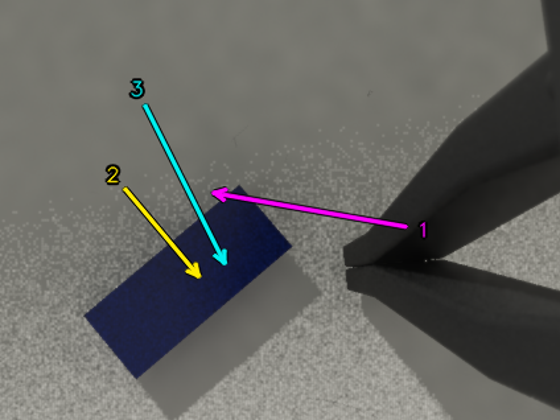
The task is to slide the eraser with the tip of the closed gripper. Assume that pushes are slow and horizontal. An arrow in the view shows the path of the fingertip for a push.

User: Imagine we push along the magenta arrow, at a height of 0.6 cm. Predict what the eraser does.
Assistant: It slides, and turns counterclockwise by about 30° (seen from above).
